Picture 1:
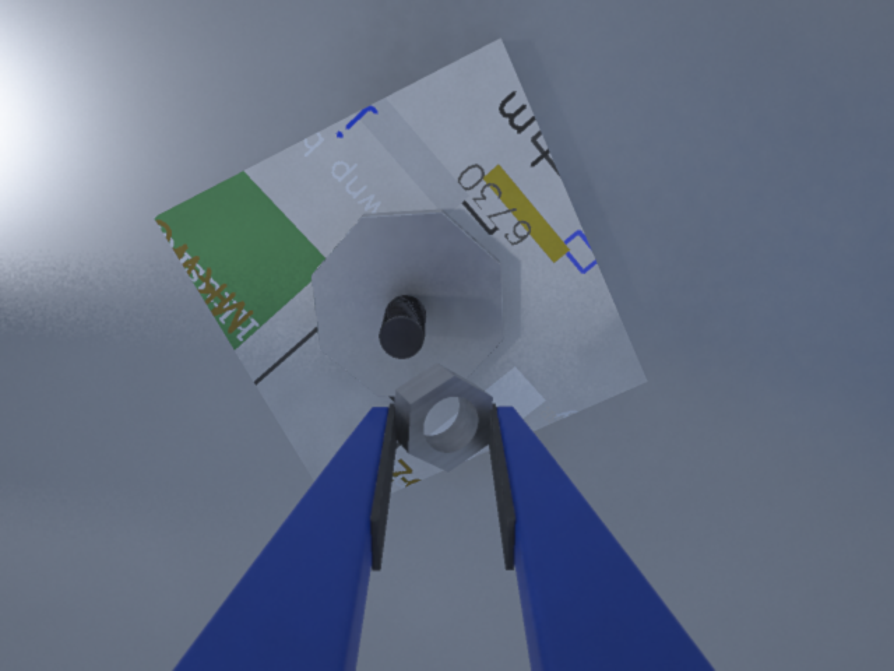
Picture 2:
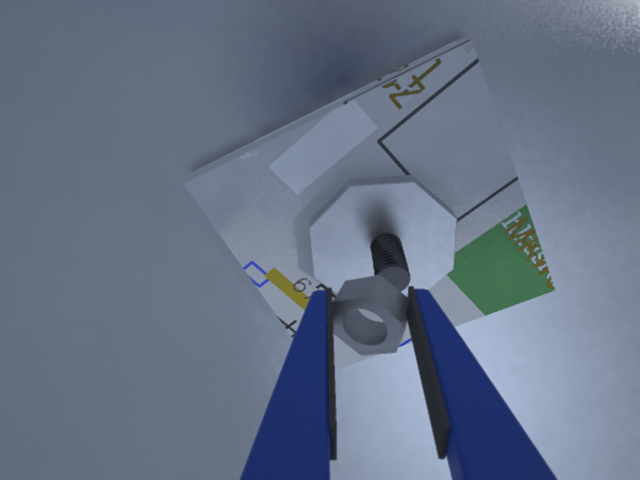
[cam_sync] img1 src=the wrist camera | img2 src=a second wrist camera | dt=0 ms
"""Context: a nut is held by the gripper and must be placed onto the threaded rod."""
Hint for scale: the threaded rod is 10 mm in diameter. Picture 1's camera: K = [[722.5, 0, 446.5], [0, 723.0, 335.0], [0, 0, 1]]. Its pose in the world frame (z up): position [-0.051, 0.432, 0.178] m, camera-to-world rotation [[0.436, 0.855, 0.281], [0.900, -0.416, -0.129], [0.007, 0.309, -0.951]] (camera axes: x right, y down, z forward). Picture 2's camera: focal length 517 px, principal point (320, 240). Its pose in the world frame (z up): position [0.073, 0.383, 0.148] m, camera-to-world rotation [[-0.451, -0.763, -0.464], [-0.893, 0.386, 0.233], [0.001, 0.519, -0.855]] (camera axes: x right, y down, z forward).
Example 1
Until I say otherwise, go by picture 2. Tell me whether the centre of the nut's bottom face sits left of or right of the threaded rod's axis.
Left
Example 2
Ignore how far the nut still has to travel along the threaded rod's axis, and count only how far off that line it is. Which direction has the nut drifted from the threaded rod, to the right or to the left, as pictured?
It has drifted to the left.
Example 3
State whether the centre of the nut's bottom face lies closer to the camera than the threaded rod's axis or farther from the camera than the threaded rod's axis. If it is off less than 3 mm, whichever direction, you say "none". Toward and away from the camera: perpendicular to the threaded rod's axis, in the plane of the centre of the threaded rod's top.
Closer
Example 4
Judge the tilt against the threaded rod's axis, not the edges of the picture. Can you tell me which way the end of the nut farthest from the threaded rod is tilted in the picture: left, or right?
Left
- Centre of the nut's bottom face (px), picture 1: (433, 409)
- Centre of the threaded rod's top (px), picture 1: (401, 338)
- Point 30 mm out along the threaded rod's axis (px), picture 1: (392, 392)
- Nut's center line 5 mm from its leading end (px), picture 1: (443, 418)
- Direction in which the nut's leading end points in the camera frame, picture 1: [-0.39, -0.24, 0.89]
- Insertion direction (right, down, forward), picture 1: [-0.01, -0.31, 0.95]
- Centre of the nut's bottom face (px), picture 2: (375, 304)
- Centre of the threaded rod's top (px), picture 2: (393, 280)
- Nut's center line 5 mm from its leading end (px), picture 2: (369, 317)
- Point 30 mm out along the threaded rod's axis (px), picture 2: (409, 357)
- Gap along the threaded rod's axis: 20 mm
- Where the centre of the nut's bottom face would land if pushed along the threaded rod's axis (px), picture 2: (368, 257)
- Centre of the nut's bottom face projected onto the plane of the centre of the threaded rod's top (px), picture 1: (434, 371)
